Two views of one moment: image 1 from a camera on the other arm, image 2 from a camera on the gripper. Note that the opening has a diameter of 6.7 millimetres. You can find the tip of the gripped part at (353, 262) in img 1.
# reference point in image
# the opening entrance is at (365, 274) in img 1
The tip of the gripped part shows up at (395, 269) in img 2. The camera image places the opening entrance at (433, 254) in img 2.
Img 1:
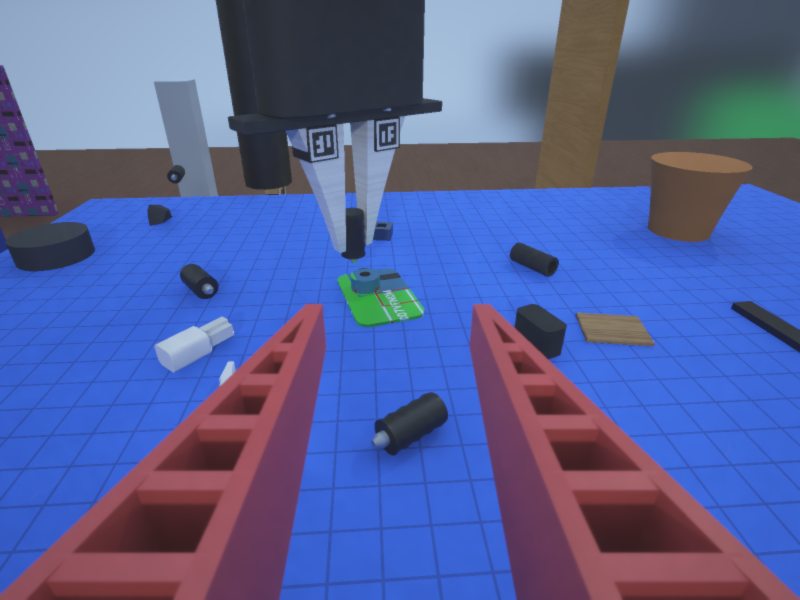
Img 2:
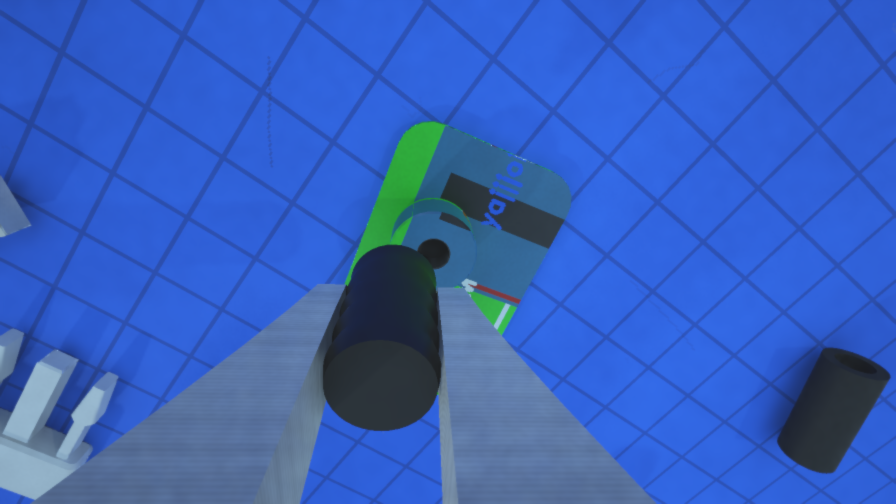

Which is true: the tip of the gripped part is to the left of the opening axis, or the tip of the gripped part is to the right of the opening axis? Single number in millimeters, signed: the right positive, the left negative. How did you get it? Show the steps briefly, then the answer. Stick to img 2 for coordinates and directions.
Leading end at (395, 269), opening at (433, 254)
Gap along the axis ≈ 10.1 mm
Pushed straight in, it lands at (398, 249)
Its miss has a component of 35.5 px to the left
Scale that way ≈ 4.75 px/mm
Offset = 35.5 / 4.75 = 7.5 mm
So: -7.5
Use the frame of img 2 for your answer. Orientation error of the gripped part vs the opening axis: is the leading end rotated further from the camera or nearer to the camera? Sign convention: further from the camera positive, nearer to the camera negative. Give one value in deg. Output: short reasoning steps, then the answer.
If it were straight, the gripped part would be seen about 25° from end-on
It's seen about 26° from end-on
Its rear end leans 26 - 25 = 1° further from the camera, so its leading end points nearer to the camera
So: -1
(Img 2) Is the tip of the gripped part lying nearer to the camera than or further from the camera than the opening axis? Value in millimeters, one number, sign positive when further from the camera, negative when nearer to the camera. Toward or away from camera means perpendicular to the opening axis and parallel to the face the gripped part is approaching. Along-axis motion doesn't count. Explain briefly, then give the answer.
Img 2: leading end at (395, 269), opening at (433, 254)
Img 1: leading end at (353, 262), opening at (365, 274)
Let g be the gap along the axis, d the offset away from img 2's camera, and s the offset to the right in img 2
s ≈ -7.5 mm
In img 2 it looks 2.5 mm out along the axis: 0.39 g + 0.92 d + 0.09 s = 2.5
In img 1 it looks 7.5 mm out along the axis: 0.89 g - 0.37 d + 0.25 s = 7.5
Solving: g = 10.2 mm, d = -0.9 mm
So: -0.9
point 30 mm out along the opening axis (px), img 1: (363, 230)
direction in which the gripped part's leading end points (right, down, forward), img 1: [-0.01, 0.87, 0.50]
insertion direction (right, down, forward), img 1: [0.00, 0.87, 0.49]
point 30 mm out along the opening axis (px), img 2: (438, 331)
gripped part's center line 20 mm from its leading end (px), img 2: (388, 328)
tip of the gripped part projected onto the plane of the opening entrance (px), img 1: (354, 276)
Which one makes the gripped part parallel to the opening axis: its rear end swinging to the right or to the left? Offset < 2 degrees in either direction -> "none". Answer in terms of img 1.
none
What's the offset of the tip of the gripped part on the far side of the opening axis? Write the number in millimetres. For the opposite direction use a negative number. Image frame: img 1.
-3.4
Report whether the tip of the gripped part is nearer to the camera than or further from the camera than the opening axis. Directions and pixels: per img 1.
nearer
